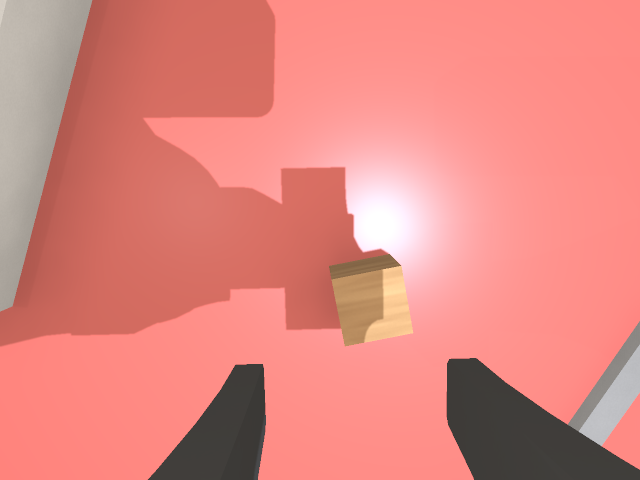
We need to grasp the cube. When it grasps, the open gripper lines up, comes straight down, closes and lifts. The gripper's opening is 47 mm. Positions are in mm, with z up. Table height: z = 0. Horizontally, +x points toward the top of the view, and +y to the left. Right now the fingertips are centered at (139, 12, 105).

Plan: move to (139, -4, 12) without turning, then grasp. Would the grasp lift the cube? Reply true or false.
true
